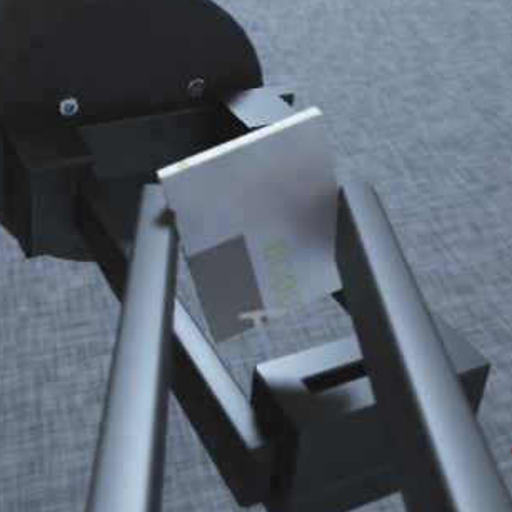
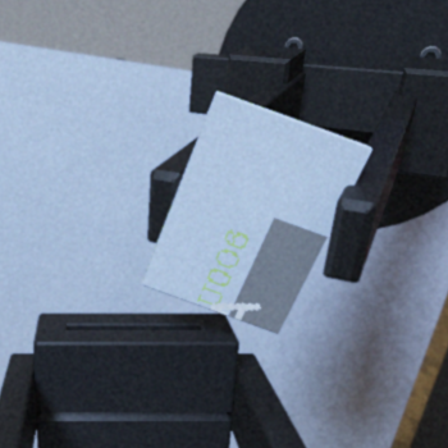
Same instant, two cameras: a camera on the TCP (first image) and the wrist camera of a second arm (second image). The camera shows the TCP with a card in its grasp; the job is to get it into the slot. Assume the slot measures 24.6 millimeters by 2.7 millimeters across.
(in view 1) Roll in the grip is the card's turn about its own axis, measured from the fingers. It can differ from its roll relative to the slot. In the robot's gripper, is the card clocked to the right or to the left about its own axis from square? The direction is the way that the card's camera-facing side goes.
right
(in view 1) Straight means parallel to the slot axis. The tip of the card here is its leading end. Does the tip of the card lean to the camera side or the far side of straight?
It leans to the far side, by 9°.
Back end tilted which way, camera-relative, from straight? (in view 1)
Toward the camera.
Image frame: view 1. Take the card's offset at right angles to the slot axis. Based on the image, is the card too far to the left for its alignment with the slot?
Yes
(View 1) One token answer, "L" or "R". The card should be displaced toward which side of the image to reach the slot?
R
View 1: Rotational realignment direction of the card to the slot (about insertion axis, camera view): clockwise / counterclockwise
counterclockwise
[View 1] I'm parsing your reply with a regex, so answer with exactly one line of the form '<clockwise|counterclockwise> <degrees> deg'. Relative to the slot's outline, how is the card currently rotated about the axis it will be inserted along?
clockwise 8 deg
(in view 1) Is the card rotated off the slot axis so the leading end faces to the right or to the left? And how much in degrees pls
right, 16°
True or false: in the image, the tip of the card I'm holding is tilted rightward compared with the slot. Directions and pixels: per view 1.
True
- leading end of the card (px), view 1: (284, 309)
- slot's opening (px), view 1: (374, 364)
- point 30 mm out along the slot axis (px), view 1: (407, 200)
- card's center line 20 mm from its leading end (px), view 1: (257, 209)
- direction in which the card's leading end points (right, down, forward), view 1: [0.25, 0.83, 0.49]
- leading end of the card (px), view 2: (209, 307)
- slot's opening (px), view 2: (134, 326)
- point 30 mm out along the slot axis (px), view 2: (138, 160)
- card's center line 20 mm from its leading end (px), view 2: (259, 195)
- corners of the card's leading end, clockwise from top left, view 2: (142, 280), (276, 329), (278, 334), (141, 285)
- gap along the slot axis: 7.4 mm
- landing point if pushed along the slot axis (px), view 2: (206, 347)
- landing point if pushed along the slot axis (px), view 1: (279, 346)
